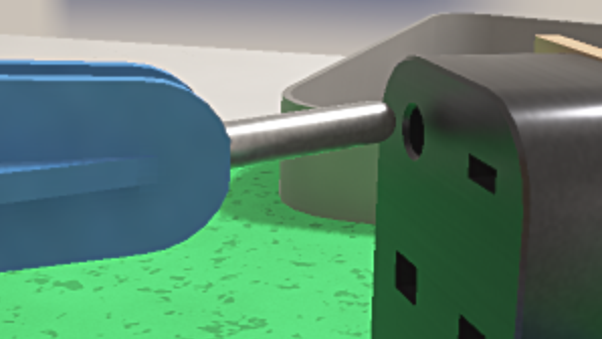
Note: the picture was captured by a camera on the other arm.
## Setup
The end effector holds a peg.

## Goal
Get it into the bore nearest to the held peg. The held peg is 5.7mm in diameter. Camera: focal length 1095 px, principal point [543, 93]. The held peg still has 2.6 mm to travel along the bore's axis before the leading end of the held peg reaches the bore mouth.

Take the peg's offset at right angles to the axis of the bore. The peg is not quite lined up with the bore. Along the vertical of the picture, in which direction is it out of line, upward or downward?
Upward

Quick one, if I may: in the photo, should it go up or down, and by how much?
Down, 1.8 mm

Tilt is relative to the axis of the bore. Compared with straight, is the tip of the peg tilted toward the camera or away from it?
The tip is tilted 17° away from the camera.

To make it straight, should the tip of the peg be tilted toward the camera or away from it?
The tip should be tilted 17° toward the camera.

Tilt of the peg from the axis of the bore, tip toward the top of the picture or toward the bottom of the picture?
up

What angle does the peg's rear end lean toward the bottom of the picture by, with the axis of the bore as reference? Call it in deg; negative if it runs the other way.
+5

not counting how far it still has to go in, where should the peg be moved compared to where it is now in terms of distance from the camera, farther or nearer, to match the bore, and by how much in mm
nearer, 1.3 mm

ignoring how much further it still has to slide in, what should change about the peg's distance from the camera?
make it closer

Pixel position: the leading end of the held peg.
[391, 119]

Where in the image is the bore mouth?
[413, 131]

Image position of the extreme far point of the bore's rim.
[404, 131]

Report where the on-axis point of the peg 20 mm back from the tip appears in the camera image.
[262, 139]

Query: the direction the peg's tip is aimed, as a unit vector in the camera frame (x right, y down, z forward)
[0.68, -0.11, 0.72]

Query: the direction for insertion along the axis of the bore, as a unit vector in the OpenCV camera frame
[0.87, -0.03, 0.49]

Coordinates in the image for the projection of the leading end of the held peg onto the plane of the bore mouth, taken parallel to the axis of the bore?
[408, 118]

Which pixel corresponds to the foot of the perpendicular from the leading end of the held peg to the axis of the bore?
[395, 132]
